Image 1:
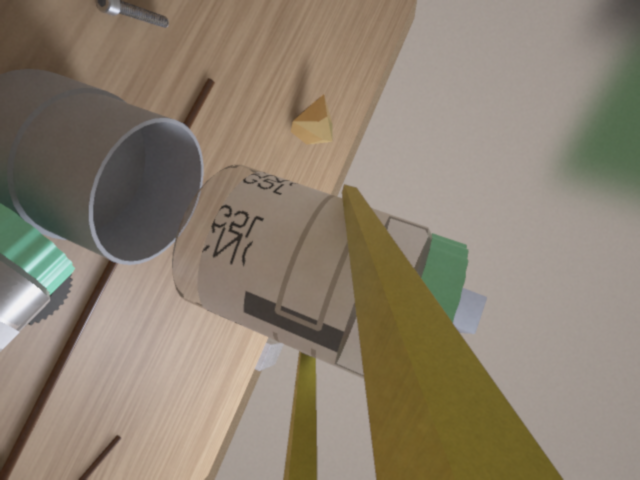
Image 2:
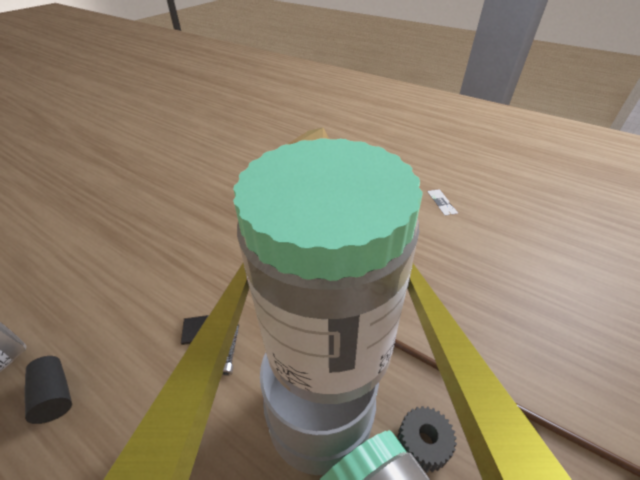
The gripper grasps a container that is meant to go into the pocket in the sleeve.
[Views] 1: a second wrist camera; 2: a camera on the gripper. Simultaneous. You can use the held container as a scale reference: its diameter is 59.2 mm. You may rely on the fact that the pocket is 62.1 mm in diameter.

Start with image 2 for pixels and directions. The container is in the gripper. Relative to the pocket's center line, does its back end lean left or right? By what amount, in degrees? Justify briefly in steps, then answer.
Leading end at [328, 342]
50 mm back along its center line: [328, 273]
If it were straight, that would be at [330, 274]
The difference has a component of 2.8 px left
At about 2.62 px/mm, that's 2.8 / 2.62 = 1.1 mm
Its back end leans asin(1.1 / 50) = 1° that way, so its leading end points right
Final answer: Left, 1 deg
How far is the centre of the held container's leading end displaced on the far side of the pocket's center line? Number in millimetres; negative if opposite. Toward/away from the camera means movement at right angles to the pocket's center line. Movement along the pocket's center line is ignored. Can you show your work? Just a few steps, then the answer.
Image 2: leading end at [328, 342], pocket at [319, 370]
Image 1: leading end at [217, 233], pocket at [156, 194]
Let g be the gap along the axis, d the offset away from image 2's camera, and s the offset to the right in image 2
s ≈ 4.5 mm
In image 2 it looks 12.3 mm out along the axis: 0.44 g + 0.9 d - 0.02 s = 12.3
In image 1 it looks 26.7 mm out along the axis: 0.8 g + 0.54 d + 0.27 s = 26.7
Solving: g = 33.7 mm, d = -2.7 mm
Final answer: -2.7
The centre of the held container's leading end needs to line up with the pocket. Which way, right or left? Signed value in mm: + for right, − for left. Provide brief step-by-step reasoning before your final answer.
Leading end at [328, 342], pocket at [319, 370]
Gap along the axis ≈ 33.6 mm
Pushed straight in, it lands at [327, 374]
Its miss has a component of 8.3 px right
Scale that way ≈ 1.83 px/mm
Offset = 8.3 / 1.83 = 4.5 mm
Final answer: -4.5
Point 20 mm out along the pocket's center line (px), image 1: [195, 210]
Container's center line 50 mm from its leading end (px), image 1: [330, 276]
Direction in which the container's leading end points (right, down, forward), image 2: [0.02, 0.72, 0.69]
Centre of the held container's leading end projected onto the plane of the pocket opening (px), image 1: [151, 205]
